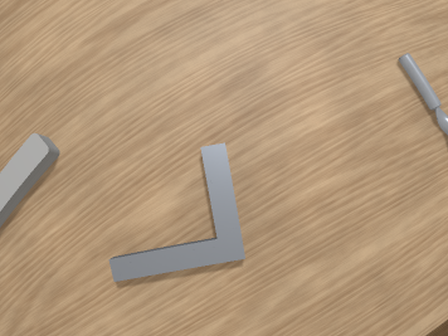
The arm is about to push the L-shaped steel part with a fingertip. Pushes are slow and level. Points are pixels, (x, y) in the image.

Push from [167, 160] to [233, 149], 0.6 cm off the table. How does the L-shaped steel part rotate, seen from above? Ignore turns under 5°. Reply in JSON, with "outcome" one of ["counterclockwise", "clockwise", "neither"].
{"outcome": "clockwise"}
